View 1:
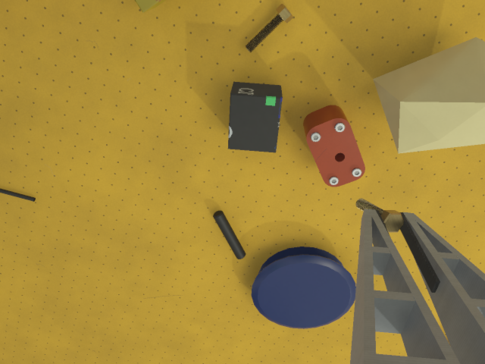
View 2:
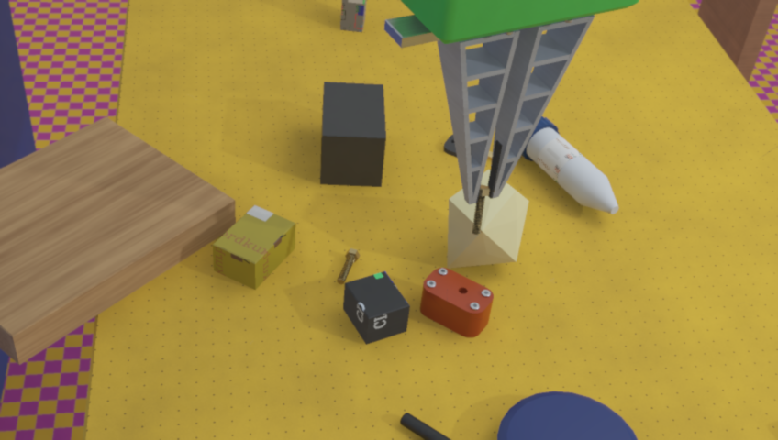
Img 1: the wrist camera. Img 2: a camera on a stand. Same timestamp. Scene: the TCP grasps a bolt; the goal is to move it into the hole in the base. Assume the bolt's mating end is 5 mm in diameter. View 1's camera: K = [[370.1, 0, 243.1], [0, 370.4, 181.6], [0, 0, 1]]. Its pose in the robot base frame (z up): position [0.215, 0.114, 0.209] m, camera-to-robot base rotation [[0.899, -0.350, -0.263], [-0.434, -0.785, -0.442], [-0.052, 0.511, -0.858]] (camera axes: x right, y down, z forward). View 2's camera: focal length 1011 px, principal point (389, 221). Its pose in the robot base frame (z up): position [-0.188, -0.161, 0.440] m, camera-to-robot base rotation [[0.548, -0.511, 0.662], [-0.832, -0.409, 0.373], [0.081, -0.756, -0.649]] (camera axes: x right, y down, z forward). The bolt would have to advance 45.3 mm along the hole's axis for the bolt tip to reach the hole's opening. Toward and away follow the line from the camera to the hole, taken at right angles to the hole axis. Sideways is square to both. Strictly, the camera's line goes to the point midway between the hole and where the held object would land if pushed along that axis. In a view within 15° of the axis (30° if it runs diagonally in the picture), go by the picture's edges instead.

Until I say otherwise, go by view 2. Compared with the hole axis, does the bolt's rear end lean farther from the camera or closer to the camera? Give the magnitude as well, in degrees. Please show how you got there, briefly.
Tip at (476, 233)
20 mm back along its center line: (480, 199)
If it were straight, that would be at (480, 206)
The difference has a component of 8.3 px farther from the camera
At about 1.12 px/mm, that's 8.3 / 1.12 = 7.4 mm
Its rear end leans asin(7.4 / 20) = 22° that way, so its tip points closer to the camera
Answer: 22° farther

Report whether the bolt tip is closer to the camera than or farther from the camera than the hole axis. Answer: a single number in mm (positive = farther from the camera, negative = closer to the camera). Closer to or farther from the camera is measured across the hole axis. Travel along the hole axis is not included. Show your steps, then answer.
View 2: tip at (476, 233), hole at (463, 290)
View 1: tip at (360, 203), hole at (339, 157)
Let g be the gap along the axis, d the offset away from view 2's camera, and s the offset to the right in view 2
s ≈ 1.5 mm
In view 2 it looks 33.3 mm out along the axis: 0.72 g + 0.69 d = 33.3
In view 1 it looks 1.4 mm across the axis (right is positive): 0.92 d + 0.4 s = 1.4
Solving: g = 45.4 mm, d = 0.9 mm
Answer: 0.9
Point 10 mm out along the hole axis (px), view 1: (343, 165)
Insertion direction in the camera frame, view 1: [0.05, -0.51, 0.86]
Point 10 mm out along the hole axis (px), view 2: (465, 278)
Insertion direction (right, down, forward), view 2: [-0.08, 0.76, 0.65]
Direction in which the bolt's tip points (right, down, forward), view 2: [-0.10, 0.94, 0.32]
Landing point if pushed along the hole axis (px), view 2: (465, 290)
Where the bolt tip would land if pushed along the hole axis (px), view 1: (342, 158)
